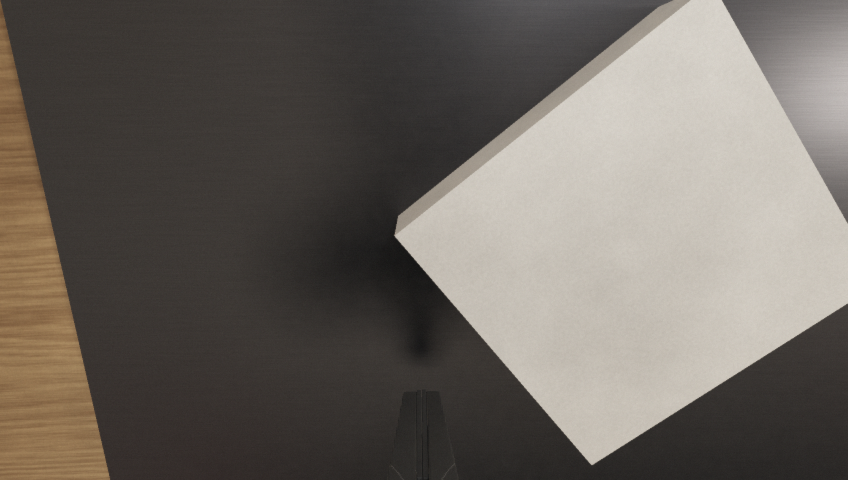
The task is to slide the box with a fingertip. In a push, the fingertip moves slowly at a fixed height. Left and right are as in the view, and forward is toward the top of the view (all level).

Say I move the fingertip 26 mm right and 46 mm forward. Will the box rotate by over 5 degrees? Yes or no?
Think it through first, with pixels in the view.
The push goes from (421, 399) to (512, 258).
In the view, it goes mostly up.
The center of mass is at (623, 247). Projected to the push's height, it's at (627, 249).
The push's line passes left of the center of mass.
Pushing up, left of the center of mass, turns it clockwise.
Answer: Yes

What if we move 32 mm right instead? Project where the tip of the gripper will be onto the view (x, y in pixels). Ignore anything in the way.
(525, 398)
